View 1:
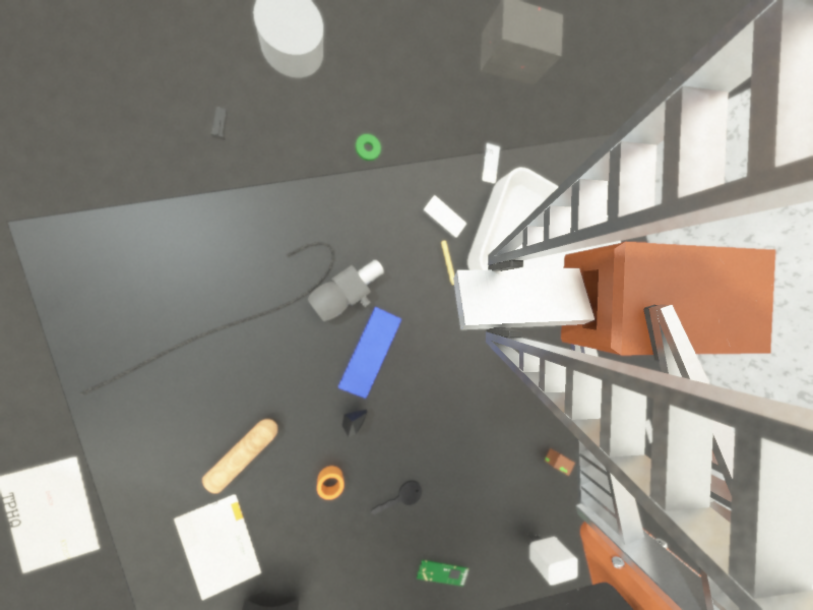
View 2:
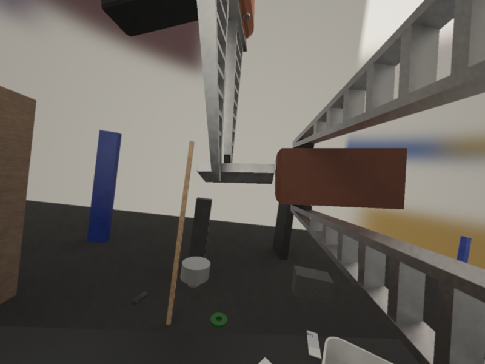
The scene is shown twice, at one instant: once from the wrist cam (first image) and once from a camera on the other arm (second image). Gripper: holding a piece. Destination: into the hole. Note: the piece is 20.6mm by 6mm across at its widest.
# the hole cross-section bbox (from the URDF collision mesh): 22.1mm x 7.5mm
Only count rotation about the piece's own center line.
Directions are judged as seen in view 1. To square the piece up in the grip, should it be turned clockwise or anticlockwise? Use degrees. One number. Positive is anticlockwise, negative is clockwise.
-22
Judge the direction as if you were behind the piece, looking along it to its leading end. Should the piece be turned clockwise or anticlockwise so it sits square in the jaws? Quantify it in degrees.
Clockwise, 22°
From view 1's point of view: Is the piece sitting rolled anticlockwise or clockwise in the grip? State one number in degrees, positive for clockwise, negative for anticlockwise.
-22
